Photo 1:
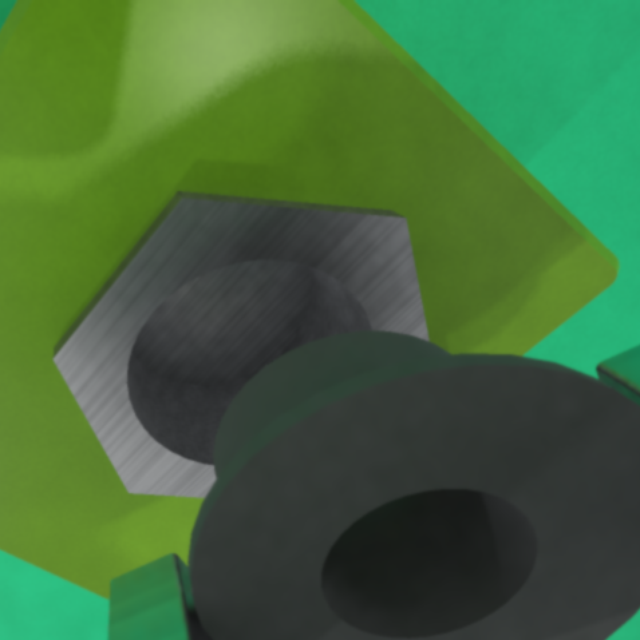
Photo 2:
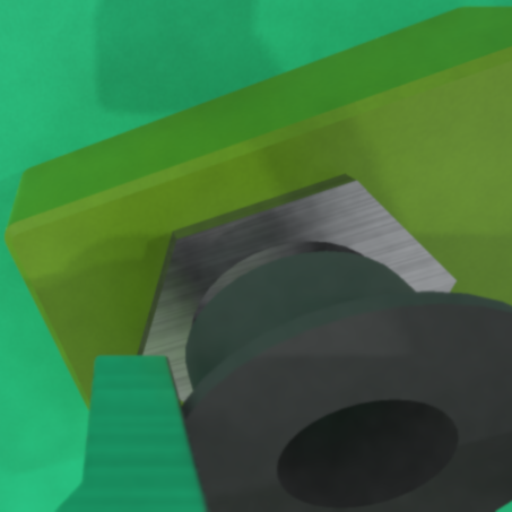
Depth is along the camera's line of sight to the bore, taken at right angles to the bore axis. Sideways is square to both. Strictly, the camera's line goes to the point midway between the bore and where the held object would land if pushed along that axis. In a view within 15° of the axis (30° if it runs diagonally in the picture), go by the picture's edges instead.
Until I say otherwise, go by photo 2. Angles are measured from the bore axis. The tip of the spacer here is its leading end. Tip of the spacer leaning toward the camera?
Yes
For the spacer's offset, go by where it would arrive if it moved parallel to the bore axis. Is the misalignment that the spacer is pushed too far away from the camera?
No
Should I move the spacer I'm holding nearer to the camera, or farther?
I should move it farther.
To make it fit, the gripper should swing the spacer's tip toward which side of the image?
Left
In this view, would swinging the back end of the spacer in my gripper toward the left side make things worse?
Yes
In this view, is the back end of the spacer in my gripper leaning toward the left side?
Yes
